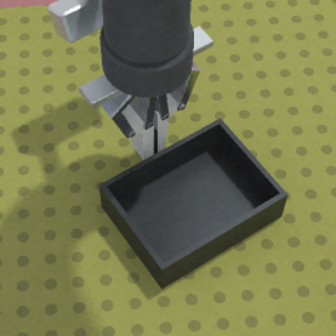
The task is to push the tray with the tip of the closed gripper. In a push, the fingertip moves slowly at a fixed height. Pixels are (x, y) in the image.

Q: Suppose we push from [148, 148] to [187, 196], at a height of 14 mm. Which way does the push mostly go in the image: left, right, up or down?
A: down

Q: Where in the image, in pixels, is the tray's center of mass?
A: [191, 204]

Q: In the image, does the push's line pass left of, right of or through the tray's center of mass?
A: Through it

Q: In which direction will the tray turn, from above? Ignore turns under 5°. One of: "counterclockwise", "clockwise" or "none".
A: none
